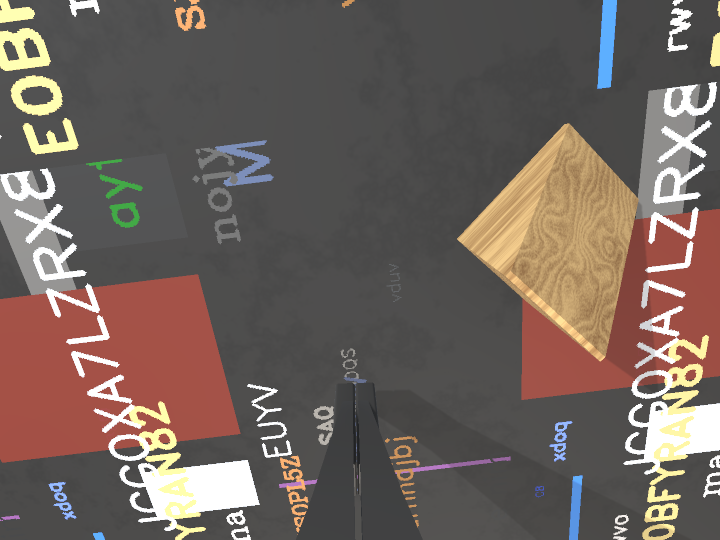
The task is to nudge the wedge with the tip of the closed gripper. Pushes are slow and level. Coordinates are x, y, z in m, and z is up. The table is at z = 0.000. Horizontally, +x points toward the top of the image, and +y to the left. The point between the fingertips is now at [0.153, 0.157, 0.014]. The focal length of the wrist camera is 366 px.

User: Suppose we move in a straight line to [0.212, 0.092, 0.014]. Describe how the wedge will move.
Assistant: It slides along with almost no turn.

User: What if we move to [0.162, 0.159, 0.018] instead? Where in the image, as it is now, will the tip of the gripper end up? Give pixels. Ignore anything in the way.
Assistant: [349, 383]
